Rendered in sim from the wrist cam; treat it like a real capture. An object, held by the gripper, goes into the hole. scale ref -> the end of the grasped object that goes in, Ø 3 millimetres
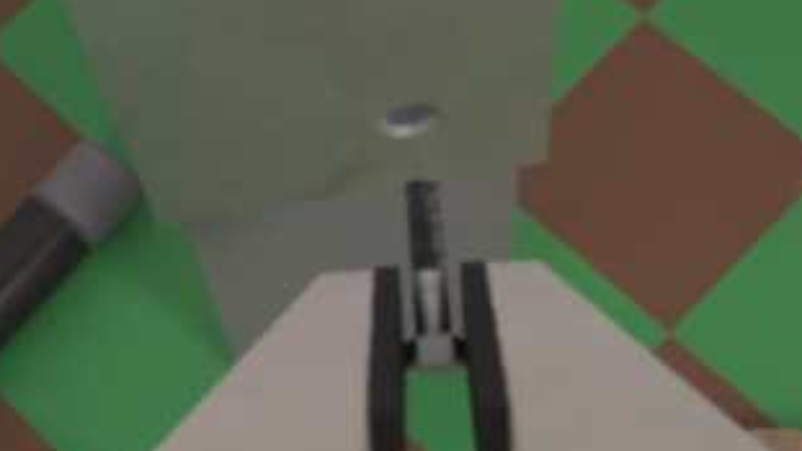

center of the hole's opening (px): (410, 120)
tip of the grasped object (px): (422, 182)
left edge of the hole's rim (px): (384, 125)
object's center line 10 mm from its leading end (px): (430, 297)
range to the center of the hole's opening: 15.1 cm
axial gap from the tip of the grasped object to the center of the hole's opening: 6.3 mm
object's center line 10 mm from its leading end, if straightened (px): (442, 293)
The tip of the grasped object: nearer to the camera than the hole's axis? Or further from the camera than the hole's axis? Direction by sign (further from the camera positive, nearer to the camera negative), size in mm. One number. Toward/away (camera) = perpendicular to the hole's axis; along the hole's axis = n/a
-1.0
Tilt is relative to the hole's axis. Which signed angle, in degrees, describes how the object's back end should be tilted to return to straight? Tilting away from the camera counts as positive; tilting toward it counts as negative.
-4°
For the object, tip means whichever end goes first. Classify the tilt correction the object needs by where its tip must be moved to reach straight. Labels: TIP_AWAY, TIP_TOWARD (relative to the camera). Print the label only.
TIP_AWAY
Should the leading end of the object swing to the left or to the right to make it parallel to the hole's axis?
left
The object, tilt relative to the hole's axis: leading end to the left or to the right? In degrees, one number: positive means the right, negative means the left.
6
